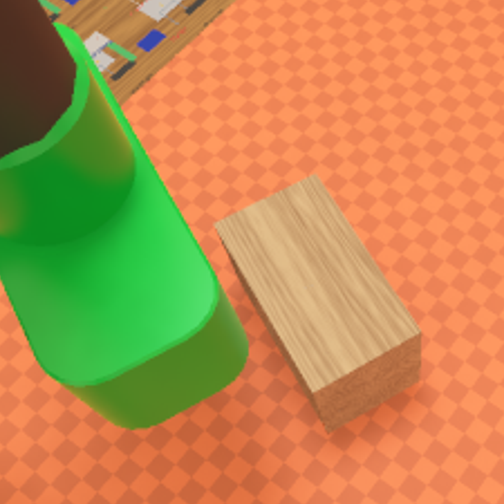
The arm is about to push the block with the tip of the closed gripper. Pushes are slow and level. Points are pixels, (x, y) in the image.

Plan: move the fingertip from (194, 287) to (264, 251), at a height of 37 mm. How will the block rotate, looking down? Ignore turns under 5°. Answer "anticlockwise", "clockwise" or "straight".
clockwise
